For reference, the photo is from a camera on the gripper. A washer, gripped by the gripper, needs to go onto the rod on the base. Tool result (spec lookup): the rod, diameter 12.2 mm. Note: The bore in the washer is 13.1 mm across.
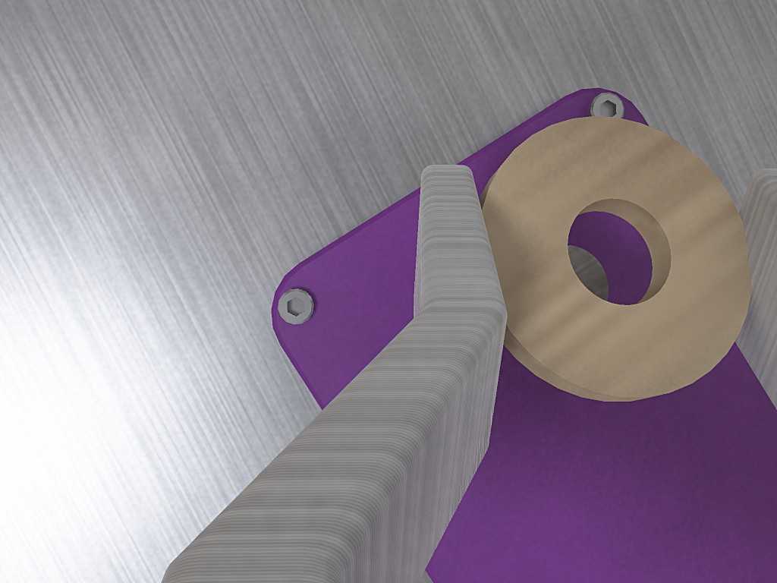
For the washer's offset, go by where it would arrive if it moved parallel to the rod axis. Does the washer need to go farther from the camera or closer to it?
Closer to the camera, by 1.8 mm.
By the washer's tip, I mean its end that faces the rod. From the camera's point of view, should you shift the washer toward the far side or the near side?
The near side
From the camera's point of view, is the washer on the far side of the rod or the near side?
The far side
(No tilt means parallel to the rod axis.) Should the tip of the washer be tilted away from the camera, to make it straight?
Yes
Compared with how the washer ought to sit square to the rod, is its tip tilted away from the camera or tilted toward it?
Toward it
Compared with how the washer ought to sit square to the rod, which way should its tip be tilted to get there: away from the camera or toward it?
Away from the camera
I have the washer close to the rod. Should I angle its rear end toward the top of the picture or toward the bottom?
Bottom
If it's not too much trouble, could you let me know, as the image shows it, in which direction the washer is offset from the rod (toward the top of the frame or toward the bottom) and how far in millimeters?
Toward the top of the frame, 3.9 mm
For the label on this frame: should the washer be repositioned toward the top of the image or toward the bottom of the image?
Bottom
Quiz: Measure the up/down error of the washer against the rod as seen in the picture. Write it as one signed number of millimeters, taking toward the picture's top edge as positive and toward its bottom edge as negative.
+3.9 mm
